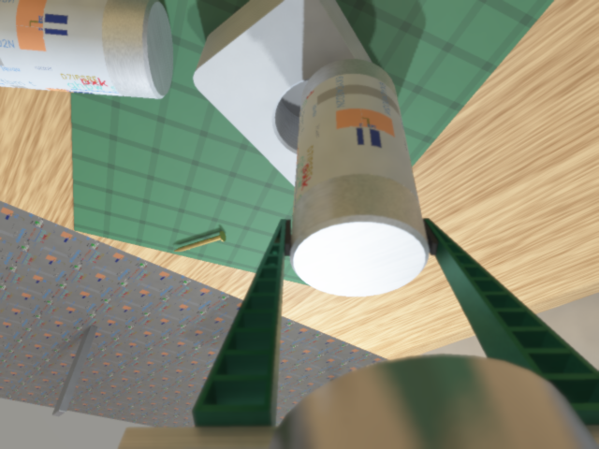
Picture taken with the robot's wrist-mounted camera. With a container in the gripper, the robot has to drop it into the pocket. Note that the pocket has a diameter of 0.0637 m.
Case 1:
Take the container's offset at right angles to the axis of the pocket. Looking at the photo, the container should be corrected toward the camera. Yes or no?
No
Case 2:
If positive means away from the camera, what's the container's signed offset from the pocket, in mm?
-19.3 mm
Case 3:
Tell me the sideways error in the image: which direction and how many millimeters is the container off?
Right, 19.7 mm
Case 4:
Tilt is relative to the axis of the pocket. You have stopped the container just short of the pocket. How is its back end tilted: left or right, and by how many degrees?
Left, 2°
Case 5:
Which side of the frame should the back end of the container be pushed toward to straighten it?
Right
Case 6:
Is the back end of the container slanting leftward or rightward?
It slants leftward.
